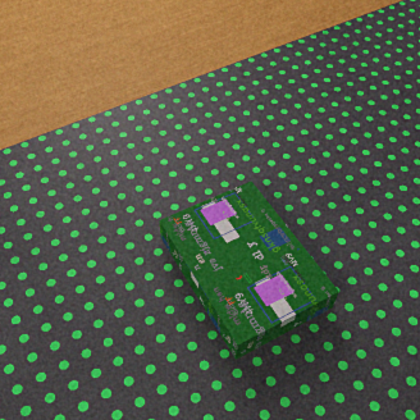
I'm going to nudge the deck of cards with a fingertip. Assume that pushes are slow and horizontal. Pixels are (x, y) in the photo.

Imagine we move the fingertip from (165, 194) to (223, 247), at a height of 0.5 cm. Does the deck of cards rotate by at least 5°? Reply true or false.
false
